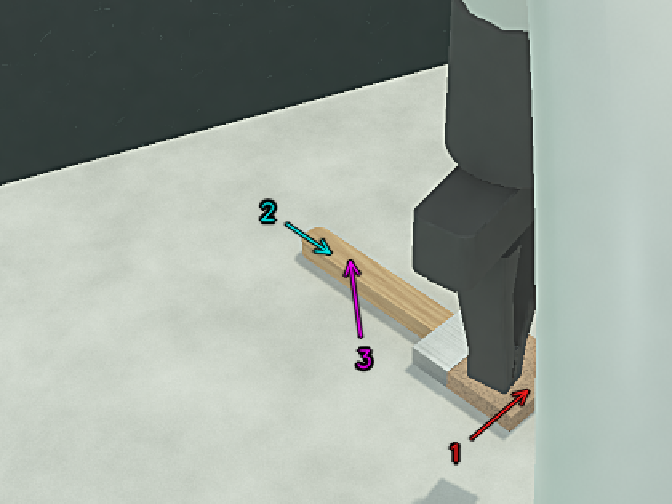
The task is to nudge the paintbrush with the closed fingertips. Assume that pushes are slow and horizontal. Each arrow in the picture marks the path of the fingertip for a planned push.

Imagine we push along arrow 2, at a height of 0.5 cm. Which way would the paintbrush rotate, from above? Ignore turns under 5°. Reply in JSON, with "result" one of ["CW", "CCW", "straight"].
{"result": "straight"}

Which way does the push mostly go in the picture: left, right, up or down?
right

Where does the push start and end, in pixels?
From (287, 224) to (329, 252)
